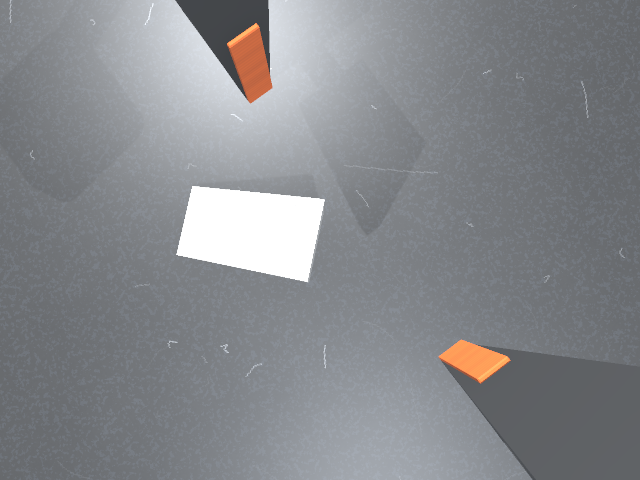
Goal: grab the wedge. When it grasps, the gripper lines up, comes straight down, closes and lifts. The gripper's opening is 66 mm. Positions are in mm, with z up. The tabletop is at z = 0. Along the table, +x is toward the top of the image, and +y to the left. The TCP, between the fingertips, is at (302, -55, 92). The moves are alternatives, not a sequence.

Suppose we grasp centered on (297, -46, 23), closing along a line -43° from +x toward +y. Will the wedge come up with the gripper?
No.

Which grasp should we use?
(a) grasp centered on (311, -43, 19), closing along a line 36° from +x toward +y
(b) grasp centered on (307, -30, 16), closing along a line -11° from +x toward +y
(b)

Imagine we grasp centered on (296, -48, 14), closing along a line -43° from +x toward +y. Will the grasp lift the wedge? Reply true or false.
false

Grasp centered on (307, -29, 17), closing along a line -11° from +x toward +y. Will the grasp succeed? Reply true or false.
true

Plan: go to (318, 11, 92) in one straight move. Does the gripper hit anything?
No.
